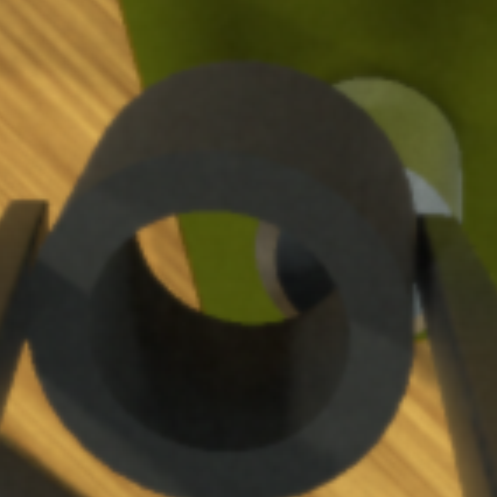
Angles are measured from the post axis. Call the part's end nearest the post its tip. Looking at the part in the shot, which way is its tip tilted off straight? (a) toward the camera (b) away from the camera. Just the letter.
a
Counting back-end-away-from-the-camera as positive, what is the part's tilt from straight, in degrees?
2 degrees
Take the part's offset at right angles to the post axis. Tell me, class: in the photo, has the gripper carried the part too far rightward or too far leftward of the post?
It has carried it too far leftward.
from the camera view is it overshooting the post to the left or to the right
to the left
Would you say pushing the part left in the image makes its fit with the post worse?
Yes
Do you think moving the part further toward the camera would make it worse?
Yes
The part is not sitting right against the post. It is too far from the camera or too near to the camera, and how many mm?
Too near to the camera, by 2.2 mm.
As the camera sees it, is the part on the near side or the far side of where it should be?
the near side
